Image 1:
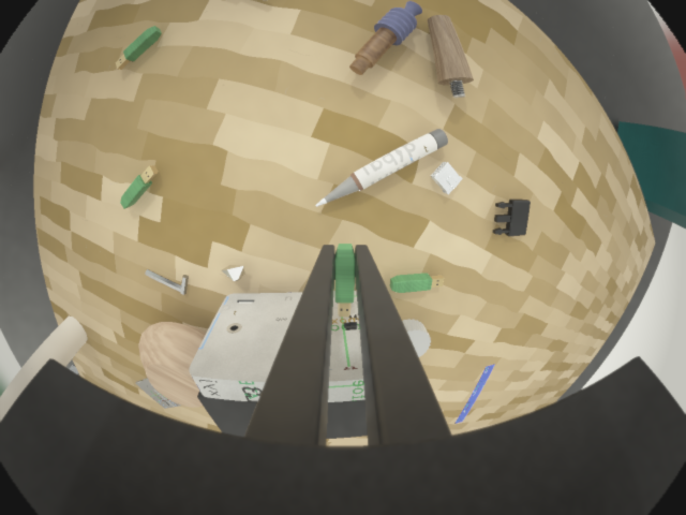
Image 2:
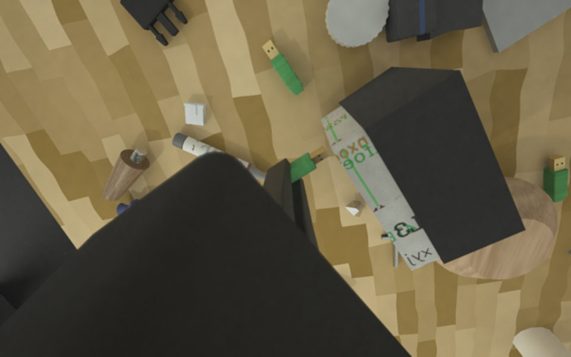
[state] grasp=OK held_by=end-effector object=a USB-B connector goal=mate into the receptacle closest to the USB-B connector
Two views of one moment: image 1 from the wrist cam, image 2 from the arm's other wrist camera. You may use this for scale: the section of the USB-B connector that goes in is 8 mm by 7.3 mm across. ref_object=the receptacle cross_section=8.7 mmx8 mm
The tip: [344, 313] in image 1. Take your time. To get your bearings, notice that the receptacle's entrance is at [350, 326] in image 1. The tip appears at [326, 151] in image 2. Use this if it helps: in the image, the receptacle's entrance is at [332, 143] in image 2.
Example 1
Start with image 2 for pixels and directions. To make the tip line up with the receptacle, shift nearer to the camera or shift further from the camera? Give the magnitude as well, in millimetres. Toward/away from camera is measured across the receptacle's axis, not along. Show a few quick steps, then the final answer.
Image 2: tip at [326, 151], receptacle at [332, 143]
Image 1: tip at [344, 313], receptacle at [350, 326]
Let g be the gap along the axis, d the offset away from image 2's camera, and s the offset downward in image 2
s ≈ 2.5 mm
In image 2 it looks 7.0 mm out along the axis: 1.0 g - 0.06 d = 7.0
In image 1 it looks 7.6 mm out along the axis: 0.77 g + 0.57 d - 0.28 s = 7.6
Solving: g = 7.3 mm, d = 4.7 mm
Answer: Nearer, 4.7 mm

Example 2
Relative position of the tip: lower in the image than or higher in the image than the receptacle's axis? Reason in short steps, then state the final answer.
Tip at [326, 151], receptacle at [332, 143]
Gap along the axis ≈ 7.3 mm
Pushed straight in, it lands at [335, 145]
Its miss has a component of 3.5 px toward the bottom of the picture
Scale that way ≈ 1.4 px/mm
Offset = 3.5 / 1.4 = 2.5 mm
Answer: Lower

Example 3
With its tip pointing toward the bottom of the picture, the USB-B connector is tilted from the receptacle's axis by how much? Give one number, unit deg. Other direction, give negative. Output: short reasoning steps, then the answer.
Tip at [326, 151]
30 mm back along its center line: [292, 172]
If it were straight, that would be at [292, 172]
The difference has a component of 0.2 px toward the top of the picture
At about 1.31 px/mm, that's 0.2 / 1.31 = 0.2 mm
Its rear end leans asin(0.2 / 30) = 0° that way
Answer: 0

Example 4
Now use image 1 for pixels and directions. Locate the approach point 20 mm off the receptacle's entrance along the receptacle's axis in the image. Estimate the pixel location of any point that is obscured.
[351, 299]

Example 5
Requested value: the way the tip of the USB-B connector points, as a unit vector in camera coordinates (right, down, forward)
[-0.01, 0.91, 0.41]

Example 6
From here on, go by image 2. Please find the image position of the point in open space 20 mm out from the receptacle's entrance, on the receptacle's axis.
[309, 158]

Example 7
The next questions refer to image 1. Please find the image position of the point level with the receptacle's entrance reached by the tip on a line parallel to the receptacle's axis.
[344, 322]
